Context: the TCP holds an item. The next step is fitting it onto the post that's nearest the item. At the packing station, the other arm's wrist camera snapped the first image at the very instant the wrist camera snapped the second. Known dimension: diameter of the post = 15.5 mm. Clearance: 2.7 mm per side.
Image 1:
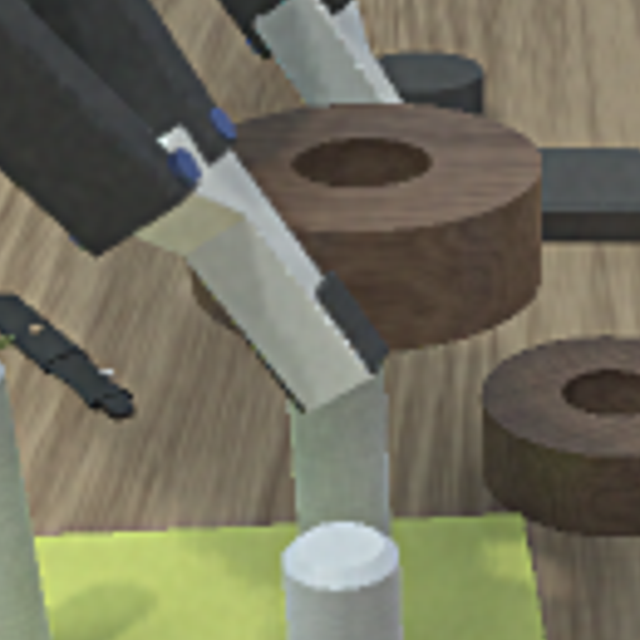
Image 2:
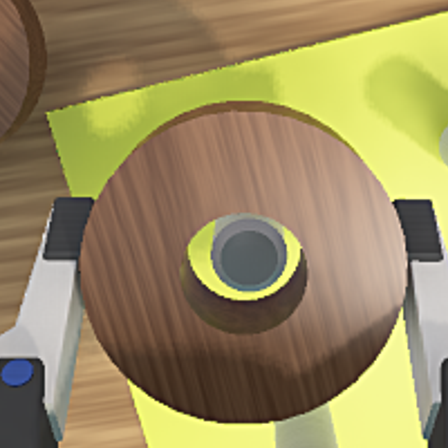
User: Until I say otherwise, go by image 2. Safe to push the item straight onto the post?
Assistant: Not yet. Shift the item 6 mm toward the bottom of the picture. Then slide it straight on.
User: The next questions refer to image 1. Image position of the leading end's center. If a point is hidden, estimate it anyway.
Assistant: [367, 278]
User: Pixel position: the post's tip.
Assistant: [333, 348]
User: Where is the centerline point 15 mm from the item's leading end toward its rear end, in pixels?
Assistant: [363, 183]
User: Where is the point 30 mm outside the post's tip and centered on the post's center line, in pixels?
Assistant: [322, 163]
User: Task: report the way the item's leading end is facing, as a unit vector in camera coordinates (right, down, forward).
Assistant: [0.00, 0.82, 0.58]
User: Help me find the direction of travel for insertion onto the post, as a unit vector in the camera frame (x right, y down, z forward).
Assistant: [0.00, 0.82, 0.58]
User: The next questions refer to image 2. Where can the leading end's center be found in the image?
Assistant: [244, 246]
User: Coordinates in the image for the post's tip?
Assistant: [249, 258]
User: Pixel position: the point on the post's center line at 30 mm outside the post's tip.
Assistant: [250, 308]
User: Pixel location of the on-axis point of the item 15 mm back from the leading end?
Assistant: [244, 269]
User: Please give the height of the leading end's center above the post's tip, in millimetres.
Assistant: 12 mm
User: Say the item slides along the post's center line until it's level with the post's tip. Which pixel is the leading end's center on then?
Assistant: [244, 230]
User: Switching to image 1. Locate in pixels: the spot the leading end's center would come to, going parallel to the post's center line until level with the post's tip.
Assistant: [370, 348]
